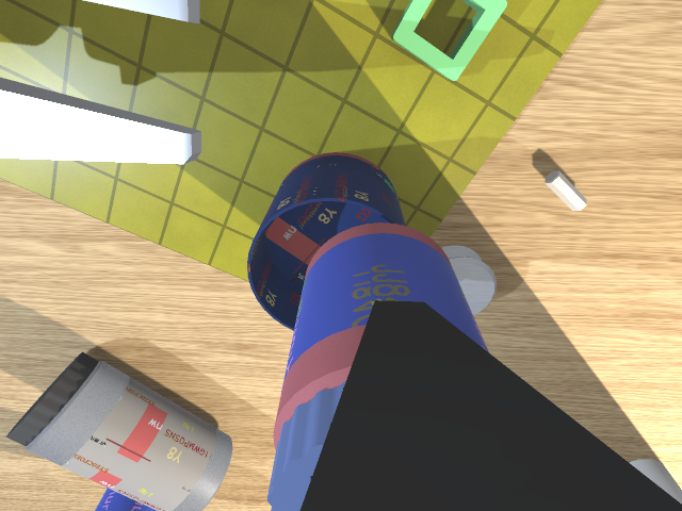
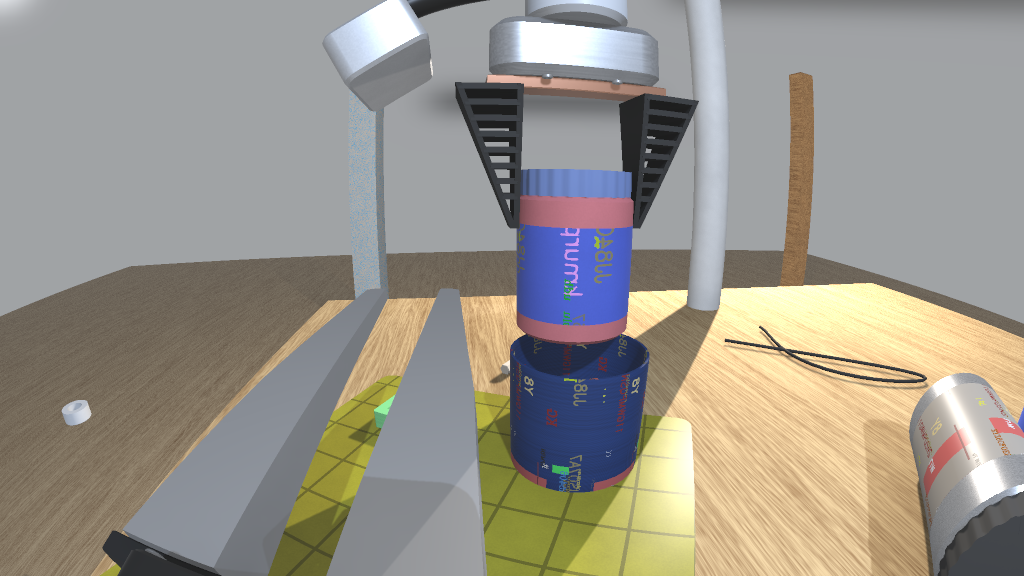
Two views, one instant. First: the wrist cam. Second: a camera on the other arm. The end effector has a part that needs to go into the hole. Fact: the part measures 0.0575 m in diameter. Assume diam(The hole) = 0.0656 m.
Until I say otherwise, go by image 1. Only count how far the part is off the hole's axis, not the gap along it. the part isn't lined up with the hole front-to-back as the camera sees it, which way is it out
back, away from the camera
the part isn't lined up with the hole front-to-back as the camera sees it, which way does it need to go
forward, toward the camera
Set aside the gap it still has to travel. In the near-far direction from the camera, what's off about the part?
It's too far from the camera.
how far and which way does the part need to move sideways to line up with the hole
18.7 mm left
